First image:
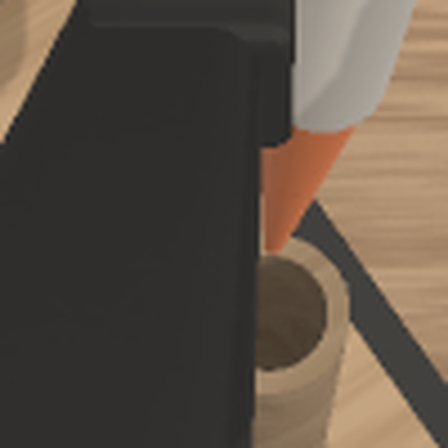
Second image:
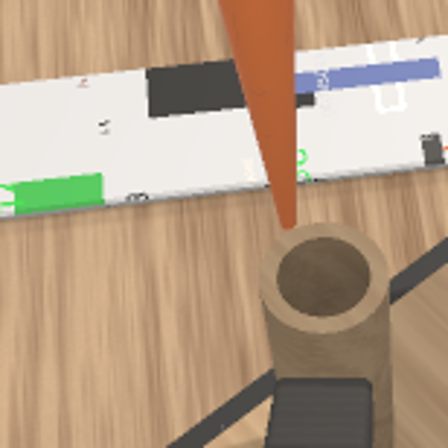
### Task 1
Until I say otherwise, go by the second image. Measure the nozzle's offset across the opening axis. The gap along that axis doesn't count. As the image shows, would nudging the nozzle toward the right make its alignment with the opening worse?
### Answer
No

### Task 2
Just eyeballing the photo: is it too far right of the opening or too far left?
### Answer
It's too far left.

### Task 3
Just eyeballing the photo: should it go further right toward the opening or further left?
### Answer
It should go further right.

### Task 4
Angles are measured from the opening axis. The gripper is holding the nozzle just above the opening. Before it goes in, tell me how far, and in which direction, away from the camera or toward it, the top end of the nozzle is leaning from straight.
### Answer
2.7 degrees, away from the camera
